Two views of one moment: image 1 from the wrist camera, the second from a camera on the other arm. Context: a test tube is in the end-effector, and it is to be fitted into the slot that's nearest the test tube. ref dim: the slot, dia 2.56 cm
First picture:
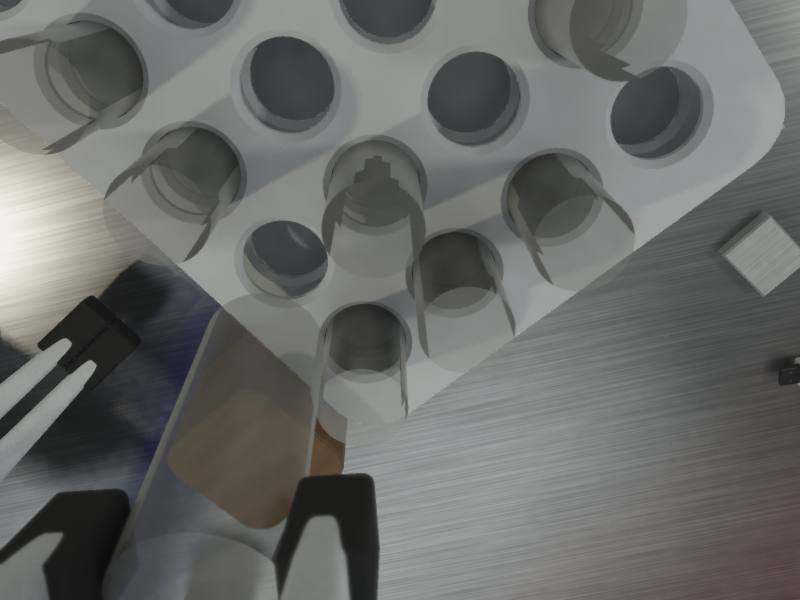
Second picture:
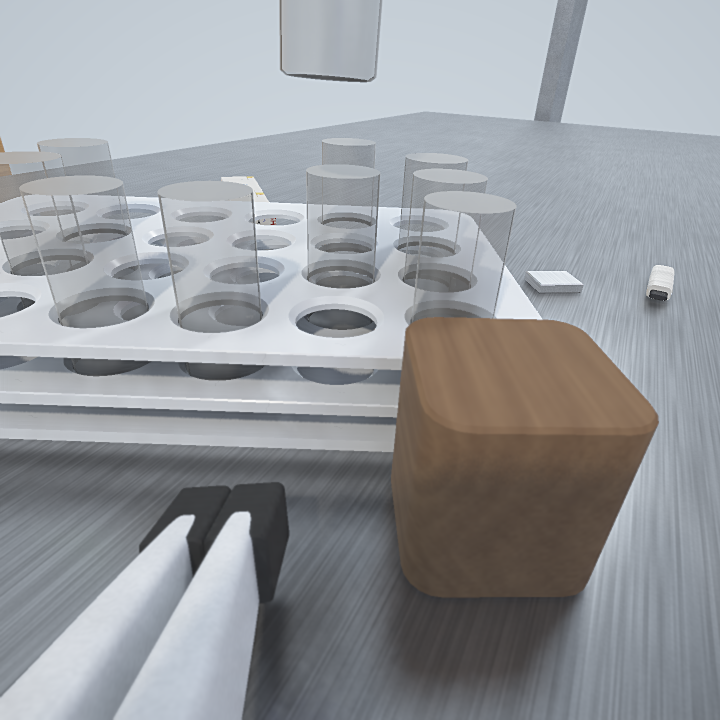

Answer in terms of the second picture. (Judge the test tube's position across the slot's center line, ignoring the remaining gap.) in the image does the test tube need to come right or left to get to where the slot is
right
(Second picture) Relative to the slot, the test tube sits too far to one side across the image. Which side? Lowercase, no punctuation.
left
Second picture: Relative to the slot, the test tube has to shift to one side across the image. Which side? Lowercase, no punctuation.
right
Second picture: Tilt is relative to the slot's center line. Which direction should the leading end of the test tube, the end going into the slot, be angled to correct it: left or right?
right
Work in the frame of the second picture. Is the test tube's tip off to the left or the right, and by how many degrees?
The left, 2°
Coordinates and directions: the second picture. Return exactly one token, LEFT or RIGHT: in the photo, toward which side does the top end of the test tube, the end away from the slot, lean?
RIGHT
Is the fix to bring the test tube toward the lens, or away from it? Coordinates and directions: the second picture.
Toward the lens, 9.1 mm.
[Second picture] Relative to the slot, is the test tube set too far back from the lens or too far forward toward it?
Too far back from the lens, 9.1 mm.
